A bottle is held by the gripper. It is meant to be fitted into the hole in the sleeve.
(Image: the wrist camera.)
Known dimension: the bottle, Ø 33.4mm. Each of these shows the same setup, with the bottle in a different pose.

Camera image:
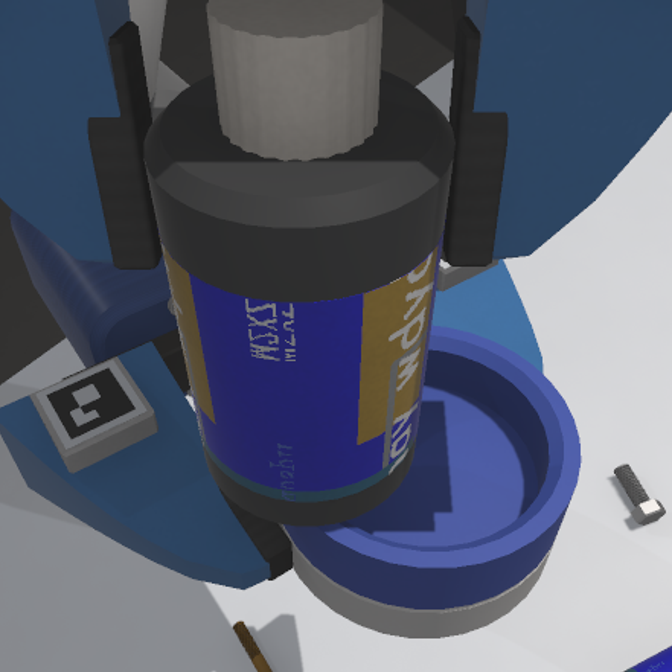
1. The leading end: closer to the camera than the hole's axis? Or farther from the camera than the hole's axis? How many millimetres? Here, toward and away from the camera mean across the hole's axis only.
closer, 4.1 mm
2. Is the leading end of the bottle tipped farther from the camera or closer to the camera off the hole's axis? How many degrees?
farther, 1°
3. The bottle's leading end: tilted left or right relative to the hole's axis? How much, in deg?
left, 1°
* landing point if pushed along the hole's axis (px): (310, 443)
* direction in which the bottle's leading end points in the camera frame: [0.01, 0.69, 0.73]

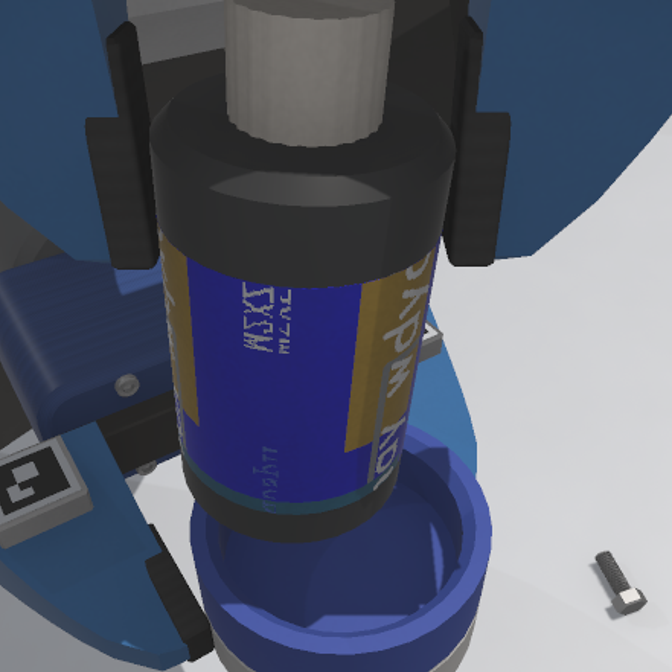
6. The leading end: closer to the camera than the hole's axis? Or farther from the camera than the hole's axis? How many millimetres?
farther, 0.2 mm
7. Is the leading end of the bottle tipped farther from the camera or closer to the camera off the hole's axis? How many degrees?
farther, 1°
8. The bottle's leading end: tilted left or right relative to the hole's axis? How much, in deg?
left, 4°
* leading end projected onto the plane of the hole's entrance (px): (294, 514)
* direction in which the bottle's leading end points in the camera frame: [-0.05, 0.76, 0.65]
